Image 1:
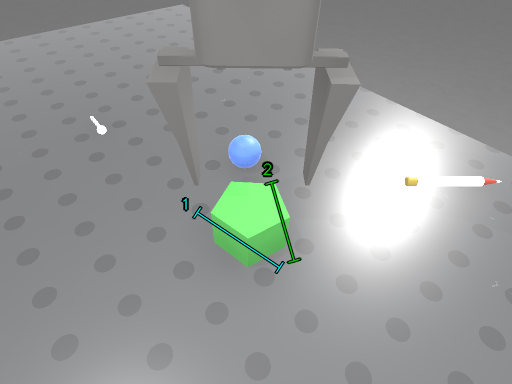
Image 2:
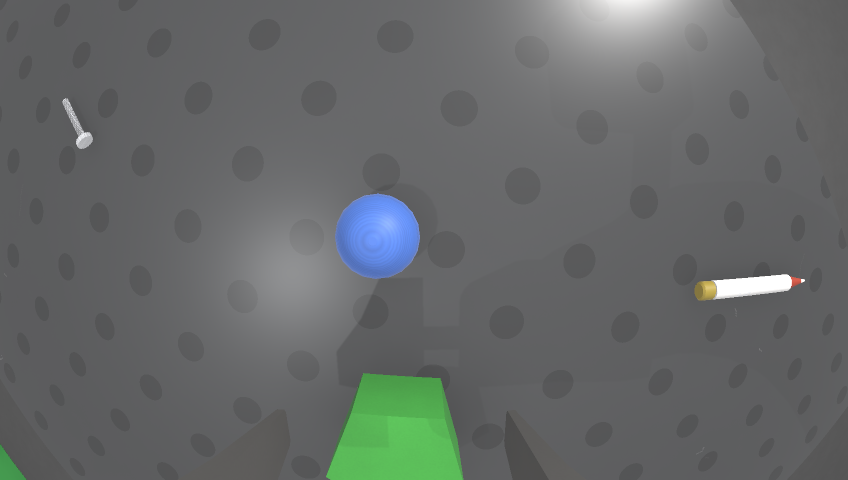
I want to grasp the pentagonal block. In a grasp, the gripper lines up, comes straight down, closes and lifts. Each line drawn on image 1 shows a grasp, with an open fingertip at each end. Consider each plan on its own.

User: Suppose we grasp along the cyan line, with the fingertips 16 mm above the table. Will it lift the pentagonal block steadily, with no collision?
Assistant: Yes.

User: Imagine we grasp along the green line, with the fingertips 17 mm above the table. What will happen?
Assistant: It's held firmly, and lifts cleanly.
